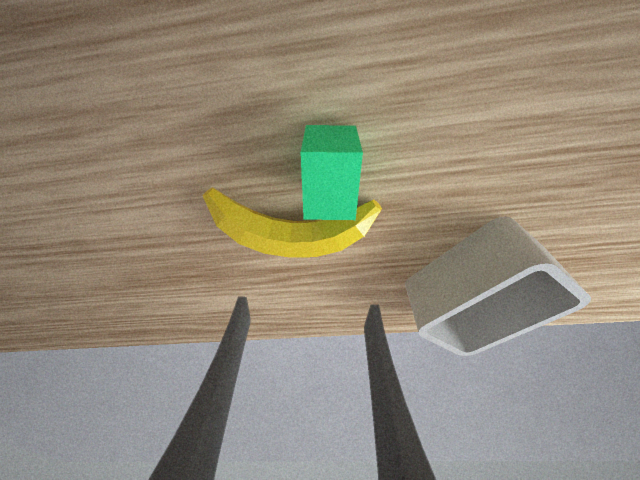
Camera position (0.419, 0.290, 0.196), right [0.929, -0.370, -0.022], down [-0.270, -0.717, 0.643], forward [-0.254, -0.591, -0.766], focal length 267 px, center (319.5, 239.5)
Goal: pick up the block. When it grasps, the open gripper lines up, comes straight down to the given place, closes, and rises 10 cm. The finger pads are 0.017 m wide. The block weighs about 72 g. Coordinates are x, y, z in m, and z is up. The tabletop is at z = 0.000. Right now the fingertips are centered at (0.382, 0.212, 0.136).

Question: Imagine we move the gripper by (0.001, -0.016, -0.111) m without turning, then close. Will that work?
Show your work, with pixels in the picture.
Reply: Open fingertips: (296, 193) and (357, 197)
Their height above the table: 0.025 m
Way in: clear.
The fingers overlap it by 0.023 m from their tips.
Width at the pads: 0.035 m
Once gripped, the pads press on it head-on.
Weight: about 72 g
Center of mass: (330, 171), 0.020 m horizontally from the middle of where it's gripped
The pads can hold that.
Answer: Yes.
